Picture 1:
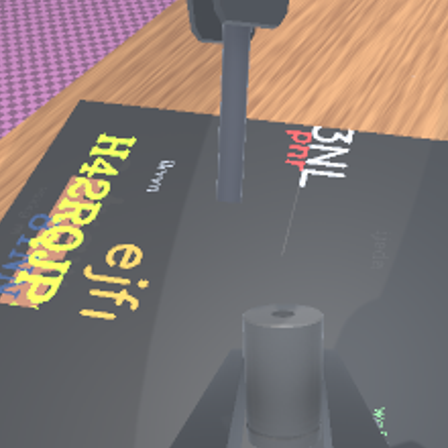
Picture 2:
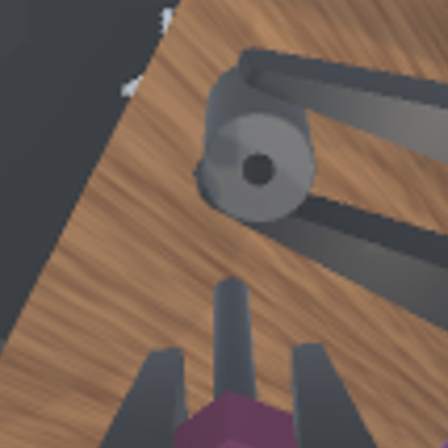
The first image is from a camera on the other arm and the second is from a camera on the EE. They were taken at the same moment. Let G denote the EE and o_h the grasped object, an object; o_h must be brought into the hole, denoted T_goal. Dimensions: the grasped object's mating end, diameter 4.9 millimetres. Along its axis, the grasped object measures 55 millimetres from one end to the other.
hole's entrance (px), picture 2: (258, 169)
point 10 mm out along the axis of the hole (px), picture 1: (282, 266)
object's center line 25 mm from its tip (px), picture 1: (236, 54)
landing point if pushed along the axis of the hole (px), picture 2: (231, 228)
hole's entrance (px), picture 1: (283, 313)
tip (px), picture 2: (231, 293)
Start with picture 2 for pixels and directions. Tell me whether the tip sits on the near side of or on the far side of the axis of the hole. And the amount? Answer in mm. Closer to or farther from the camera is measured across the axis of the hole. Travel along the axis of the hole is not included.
far side, 9.5 mm
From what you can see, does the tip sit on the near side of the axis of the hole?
no
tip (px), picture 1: (229, 201)
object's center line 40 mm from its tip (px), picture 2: (236, 430)
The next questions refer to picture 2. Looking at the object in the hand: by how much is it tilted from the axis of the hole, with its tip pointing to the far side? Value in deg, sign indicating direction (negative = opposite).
5
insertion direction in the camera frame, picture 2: [-0.05, -0.53, 0.84]
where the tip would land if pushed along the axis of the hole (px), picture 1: (234, 313)
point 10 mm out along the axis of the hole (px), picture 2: (259, 194)
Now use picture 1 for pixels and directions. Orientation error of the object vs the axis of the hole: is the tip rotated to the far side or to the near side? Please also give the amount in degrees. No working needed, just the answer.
near side, 1 degree
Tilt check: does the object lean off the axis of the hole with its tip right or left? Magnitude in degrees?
left, 6 degrees
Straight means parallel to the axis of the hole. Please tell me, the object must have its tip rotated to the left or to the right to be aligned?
To the right.
